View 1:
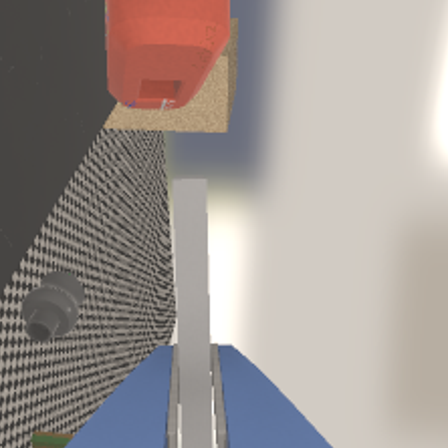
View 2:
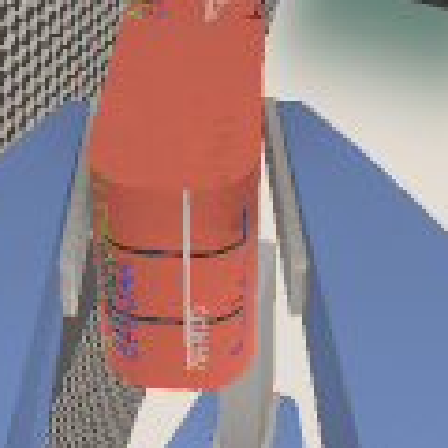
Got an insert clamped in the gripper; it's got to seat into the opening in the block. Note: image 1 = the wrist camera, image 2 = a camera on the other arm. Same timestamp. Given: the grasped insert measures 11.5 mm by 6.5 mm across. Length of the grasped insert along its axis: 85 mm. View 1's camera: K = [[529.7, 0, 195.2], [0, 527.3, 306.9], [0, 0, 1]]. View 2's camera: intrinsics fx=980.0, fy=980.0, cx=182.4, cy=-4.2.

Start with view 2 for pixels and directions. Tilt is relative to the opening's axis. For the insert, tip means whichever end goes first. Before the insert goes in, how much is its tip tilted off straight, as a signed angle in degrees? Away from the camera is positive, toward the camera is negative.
-2°
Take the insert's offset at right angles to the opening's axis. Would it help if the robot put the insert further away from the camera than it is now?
No
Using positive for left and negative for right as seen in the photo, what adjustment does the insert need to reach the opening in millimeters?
+7.4 mm
